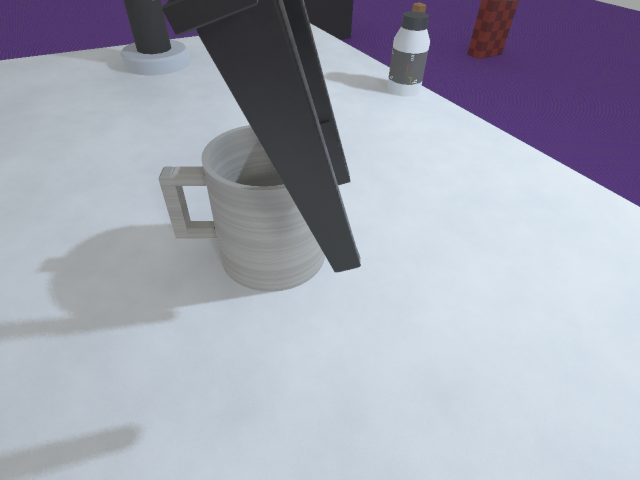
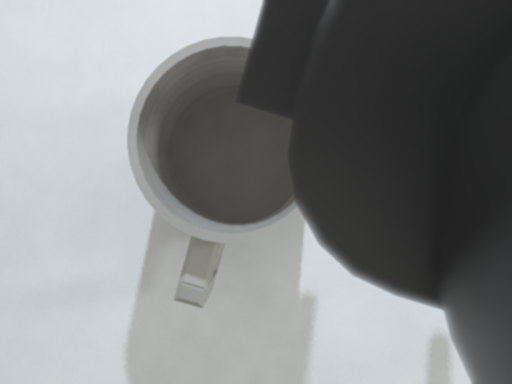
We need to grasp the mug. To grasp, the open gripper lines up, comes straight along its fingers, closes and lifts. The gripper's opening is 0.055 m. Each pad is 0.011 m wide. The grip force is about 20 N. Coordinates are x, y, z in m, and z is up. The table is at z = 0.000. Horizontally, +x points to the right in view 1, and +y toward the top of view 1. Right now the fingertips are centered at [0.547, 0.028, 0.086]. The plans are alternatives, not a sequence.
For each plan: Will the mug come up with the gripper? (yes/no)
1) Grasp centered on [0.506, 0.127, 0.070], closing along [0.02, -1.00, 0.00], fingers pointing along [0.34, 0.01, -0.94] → yes
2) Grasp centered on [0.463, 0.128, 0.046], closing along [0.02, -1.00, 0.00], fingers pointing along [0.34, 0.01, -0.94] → no
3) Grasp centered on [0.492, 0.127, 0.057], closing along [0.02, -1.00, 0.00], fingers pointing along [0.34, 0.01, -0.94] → yes
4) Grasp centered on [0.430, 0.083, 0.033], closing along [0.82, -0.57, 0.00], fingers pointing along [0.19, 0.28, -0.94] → no
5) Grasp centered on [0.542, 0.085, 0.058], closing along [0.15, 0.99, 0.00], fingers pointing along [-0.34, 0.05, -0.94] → no
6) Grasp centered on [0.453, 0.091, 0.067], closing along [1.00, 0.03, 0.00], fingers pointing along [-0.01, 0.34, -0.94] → yes
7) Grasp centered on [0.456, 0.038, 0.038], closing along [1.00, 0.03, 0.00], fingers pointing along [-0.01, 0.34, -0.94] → no
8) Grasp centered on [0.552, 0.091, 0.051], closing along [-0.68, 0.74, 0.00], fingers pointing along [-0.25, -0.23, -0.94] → no
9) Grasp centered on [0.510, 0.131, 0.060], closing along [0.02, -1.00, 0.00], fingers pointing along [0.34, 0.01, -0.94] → yes
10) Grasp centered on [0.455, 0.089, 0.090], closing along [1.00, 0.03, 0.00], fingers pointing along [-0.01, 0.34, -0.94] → no
